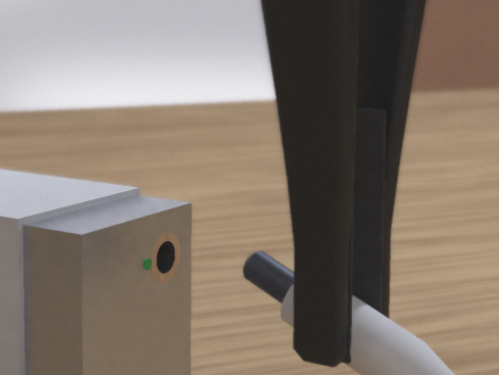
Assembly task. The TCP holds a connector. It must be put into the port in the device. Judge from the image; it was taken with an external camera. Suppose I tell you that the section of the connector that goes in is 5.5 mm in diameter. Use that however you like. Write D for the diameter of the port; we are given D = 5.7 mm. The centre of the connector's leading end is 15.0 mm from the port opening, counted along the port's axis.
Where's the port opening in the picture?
(165, 257)
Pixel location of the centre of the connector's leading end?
(250, 262)
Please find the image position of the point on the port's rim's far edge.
(174, 258)
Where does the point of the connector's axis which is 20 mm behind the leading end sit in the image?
(343, 325)
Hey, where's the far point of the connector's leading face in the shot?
(256, 263)
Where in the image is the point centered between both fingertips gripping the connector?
(342, 348)
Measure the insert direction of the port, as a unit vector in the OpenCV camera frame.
[-0.83, -0.09, 0.55]
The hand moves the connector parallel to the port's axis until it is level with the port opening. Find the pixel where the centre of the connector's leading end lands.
(177, 250)
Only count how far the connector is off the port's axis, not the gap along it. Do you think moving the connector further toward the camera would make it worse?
No
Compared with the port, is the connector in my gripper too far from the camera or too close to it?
It's too far from the camera.
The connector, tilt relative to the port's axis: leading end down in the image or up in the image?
Up
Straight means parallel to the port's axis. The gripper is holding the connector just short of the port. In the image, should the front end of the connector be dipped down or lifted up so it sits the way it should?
down
